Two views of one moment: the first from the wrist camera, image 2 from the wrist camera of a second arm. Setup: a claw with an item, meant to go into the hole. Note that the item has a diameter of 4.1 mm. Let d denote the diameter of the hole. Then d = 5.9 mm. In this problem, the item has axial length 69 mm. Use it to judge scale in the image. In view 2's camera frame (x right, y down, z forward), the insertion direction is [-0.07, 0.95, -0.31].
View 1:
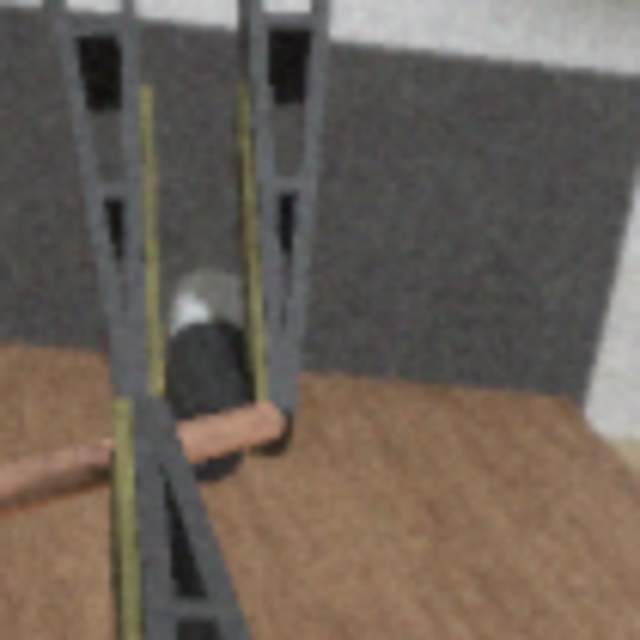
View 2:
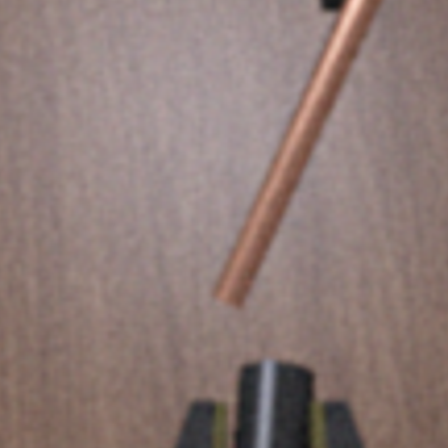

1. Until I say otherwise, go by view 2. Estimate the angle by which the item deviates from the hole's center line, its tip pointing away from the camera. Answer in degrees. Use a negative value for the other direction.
23

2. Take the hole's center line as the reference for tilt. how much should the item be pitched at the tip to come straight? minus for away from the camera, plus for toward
+23°

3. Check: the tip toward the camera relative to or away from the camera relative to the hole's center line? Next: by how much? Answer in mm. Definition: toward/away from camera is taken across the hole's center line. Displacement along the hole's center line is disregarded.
6.4 mm toward

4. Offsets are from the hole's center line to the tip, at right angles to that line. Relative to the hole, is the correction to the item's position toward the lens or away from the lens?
Away from the lens

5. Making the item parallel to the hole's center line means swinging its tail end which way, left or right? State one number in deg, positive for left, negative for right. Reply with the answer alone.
20

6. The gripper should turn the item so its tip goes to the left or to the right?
So the tip goes to the right.

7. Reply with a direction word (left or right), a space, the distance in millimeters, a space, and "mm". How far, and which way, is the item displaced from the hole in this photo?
left 7.1 mm
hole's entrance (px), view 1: (202, 445)
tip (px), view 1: (264, 421)
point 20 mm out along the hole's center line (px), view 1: (198, 540)
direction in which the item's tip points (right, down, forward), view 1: [0.47, -0.07, 0.88]
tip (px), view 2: (226, 302)
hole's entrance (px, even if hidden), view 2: (277, 373)
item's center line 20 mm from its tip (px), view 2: (293, 154)
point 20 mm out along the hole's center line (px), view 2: (287, 227)
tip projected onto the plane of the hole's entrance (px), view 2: (221, 352)
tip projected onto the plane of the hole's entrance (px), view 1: (264, 393)

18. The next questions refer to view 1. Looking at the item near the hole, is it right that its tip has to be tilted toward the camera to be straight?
Yes

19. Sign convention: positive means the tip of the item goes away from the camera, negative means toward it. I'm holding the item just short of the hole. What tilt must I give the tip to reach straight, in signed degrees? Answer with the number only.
-22
